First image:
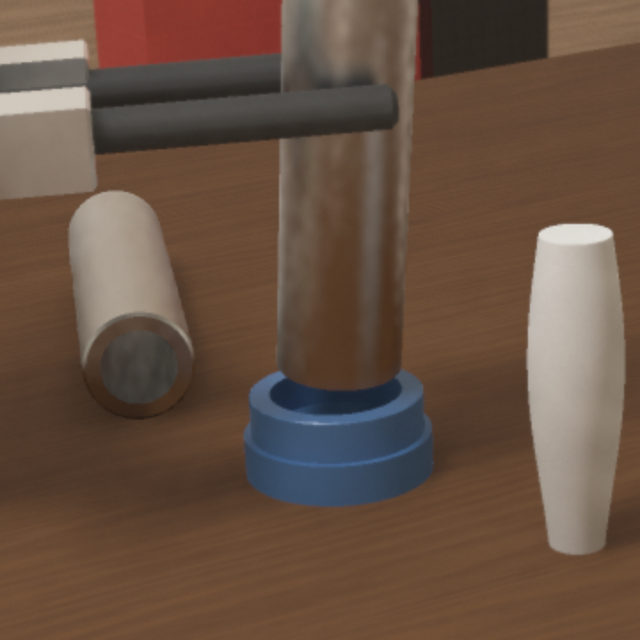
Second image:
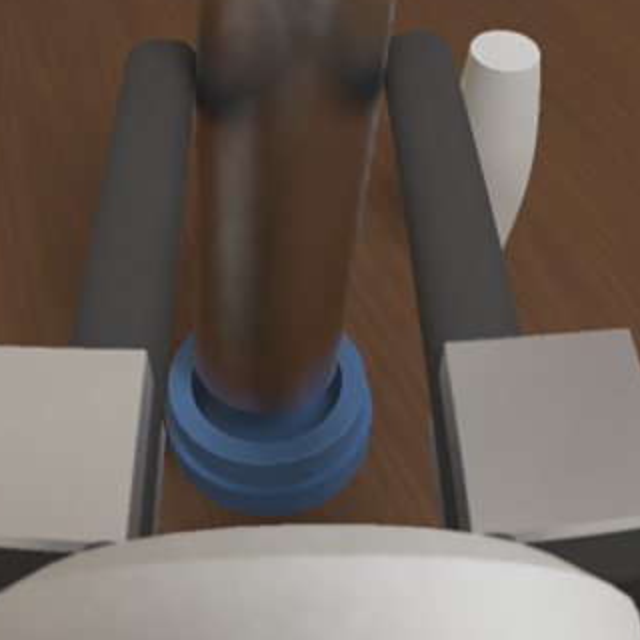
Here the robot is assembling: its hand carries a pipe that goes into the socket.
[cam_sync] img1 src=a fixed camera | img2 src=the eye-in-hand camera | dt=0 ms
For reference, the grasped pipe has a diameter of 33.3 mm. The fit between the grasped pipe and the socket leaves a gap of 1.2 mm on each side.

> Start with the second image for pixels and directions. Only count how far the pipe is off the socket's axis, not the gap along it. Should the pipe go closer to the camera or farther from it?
Closer
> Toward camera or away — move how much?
1.3 mm toward the camera.
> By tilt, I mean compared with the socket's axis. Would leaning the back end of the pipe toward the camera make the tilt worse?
No
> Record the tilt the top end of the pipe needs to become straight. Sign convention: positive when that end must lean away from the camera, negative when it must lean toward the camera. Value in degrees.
-3°
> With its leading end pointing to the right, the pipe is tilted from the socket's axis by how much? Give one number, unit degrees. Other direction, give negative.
-5
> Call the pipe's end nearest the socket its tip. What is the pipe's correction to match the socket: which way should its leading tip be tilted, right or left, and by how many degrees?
Right, 5 degrees
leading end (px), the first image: (339, 363)
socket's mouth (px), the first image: (335, 390)
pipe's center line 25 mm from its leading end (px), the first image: (341, 276)
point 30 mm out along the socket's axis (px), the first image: (330, 284)
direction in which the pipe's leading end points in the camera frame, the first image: [0.01, 0.90, 0.44]
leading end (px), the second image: (265, 355)
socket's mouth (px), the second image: (266, 378)
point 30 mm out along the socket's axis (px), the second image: (261, 299)
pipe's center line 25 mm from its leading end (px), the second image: (271, 281)
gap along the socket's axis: 7.7 mm
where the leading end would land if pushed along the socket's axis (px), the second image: (266, 374)
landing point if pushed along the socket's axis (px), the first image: (340, 390)
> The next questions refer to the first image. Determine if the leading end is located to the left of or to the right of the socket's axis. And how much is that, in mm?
1.3 mm right
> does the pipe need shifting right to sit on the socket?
no
